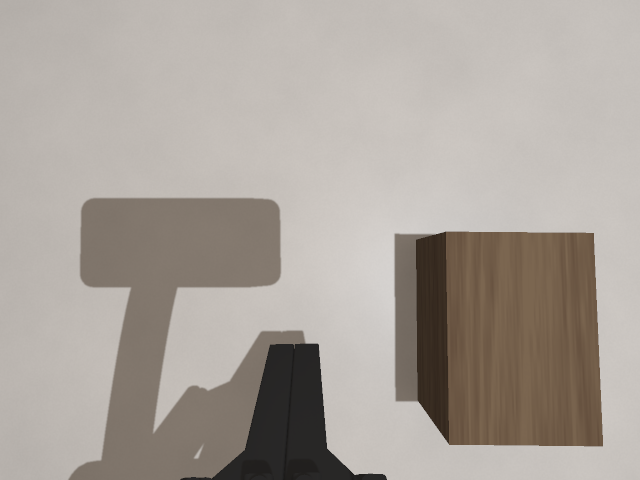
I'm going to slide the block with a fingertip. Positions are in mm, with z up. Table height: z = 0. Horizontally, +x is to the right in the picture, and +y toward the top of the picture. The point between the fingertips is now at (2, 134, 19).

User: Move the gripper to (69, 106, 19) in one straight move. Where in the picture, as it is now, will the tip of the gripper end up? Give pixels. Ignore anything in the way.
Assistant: (485, 443)

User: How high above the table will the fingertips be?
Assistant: 19 mm

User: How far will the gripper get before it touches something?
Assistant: About 43 mm

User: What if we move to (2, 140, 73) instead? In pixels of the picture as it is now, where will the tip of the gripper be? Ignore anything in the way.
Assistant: (276, 398)

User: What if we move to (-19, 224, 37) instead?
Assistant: (226, 90)

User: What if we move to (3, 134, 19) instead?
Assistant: (298, 358)

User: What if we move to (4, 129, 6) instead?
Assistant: (302, 363)
